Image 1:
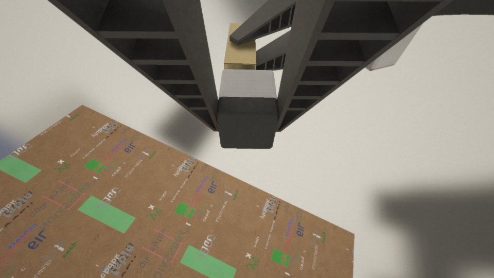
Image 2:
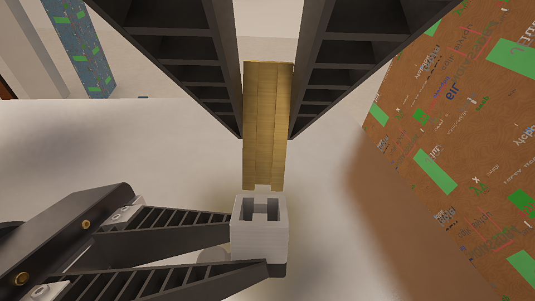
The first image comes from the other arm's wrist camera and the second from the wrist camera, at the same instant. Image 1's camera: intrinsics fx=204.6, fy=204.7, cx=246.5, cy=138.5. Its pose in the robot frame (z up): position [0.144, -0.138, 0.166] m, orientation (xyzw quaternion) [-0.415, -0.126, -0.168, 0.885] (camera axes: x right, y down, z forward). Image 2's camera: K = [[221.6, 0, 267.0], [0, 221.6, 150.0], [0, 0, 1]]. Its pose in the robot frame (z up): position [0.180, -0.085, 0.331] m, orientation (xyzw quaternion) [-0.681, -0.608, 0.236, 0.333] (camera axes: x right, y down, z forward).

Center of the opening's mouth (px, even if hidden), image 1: (247,90)
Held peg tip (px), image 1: (239,77)
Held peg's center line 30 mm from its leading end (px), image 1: (241,49)
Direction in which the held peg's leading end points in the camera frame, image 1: [-0.01, 0.78, -0.63]
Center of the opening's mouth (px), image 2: (260,208)
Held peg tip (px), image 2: (262,181)
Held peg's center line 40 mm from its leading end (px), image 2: (267,87)
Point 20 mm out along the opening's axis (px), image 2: (260,167)
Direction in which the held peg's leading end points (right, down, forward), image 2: [-0.05, 0.93, 0.36]
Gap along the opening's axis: 11.4 mm
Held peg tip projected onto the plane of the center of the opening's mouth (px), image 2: (262,203)
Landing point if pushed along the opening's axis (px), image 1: (239,91)
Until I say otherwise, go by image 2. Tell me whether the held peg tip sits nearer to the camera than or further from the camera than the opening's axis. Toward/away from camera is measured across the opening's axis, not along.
Further
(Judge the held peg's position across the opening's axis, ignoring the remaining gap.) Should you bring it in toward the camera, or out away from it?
In toward the camera
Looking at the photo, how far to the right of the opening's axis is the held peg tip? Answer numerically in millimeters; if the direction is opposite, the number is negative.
1.0
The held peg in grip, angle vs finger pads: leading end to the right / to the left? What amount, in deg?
Left, 1.4 degrees
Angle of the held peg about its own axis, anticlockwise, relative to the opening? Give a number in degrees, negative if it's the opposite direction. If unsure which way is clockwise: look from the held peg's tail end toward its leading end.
0.0
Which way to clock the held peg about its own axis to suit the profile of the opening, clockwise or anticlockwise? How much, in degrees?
0.0 degrees
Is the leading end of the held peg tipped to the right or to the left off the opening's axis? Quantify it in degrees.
Left, 1.4 degrees
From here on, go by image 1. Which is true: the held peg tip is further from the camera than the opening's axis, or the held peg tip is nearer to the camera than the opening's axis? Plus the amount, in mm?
Further, 1.0 mm
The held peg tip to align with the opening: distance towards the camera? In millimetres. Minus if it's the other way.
1.0
